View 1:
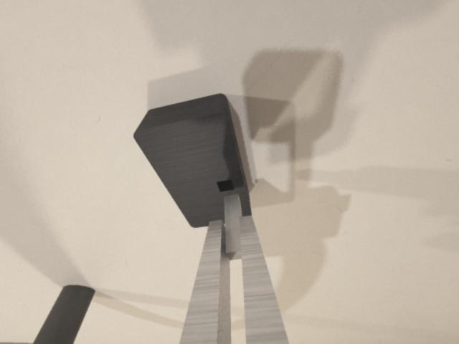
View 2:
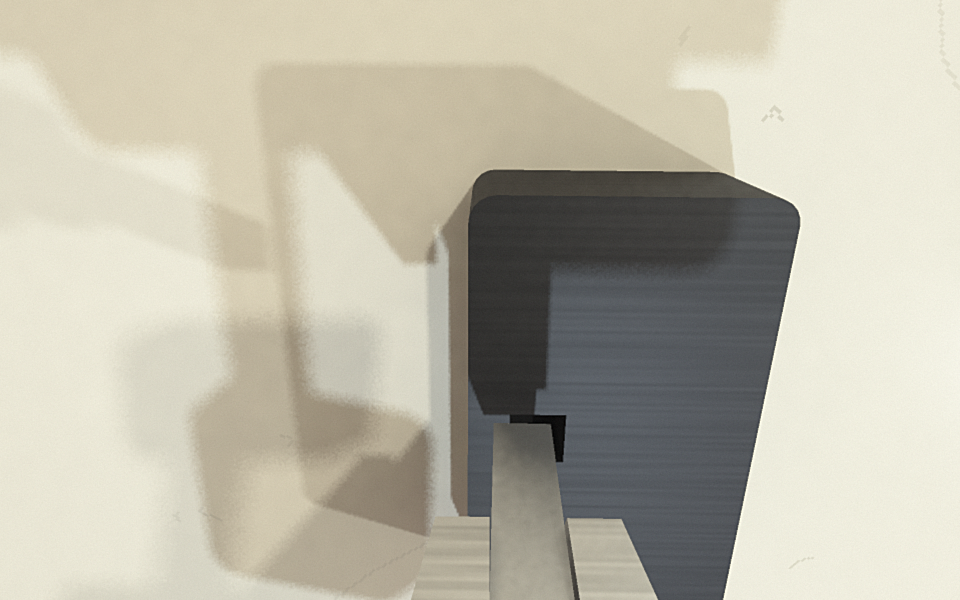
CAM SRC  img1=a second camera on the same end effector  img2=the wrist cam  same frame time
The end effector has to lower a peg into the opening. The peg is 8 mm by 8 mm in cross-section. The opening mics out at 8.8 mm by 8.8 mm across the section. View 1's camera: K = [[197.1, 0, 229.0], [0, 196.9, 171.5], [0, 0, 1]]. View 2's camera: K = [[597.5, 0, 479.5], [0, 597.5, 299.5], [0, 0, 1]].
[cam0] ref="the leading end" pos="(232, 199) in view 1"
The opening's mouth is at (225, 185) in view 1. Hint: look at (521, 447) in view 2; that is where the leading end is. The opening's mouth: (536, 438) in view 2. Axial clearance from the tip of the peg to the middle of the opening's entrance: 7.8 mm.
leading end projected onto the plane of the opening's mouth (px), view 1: (231, 189)
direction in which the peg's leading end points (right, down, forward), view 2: [0.03, -0.36, 0.93]
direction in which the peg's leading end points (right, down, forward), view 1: [-0.05, -0.67, 0.74]
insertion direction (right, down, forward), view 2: [0.01, -0.36, 0.93]
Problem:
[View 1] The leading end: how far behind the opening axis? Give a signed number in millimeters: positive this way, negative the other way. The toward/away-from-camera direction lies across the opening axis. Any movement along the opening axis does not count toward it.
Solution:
3.1
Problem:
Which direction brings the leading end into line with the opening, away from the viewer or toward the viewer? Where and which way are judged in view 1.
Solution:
toward
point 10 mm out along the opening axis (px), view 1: (225, 199)
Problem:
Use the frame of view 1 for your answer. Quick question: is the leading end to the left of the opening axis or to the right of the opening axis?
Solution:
right
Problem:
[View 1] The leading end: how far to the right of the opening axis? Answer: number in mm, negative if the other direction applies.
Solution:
3.7
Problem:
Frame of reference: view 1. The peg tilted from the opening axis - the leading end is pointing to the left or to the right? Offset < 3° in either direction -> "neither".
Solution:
neither
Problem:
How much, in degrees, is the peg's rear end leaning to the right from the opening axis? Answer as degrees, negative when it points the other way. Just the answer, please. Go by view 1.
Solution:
1
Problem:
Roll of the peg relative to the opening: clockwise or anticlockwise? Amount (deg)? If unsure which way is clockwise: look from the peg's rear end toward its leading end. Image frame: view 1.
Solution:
0°
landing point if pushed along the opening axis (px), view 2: (518, 417)
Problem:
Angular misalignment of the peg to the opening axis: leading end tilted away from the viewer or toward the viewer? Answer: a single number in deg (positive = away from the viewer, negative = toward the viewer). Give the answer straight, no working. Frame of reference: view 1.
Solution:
0
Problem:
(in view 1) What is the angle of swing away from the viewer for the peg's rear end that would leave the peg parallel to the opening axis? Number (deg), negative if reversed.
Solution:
0
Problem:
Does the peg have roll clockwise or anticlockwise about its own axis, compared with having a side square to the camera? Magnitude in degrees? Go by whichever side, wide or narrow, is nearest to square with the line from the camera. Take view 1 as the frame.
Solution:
anticlockwise, 9°
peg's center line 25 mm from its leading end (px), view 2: (528, 588)
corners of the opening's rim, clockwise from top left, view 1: (216, 182), (231, 179), (234, 189), (220, 192)
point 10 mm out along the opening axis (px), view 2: (542, 479)
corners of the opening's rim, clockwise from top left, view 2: (509, 414), (566, 415), (563, 462), (508, 461)
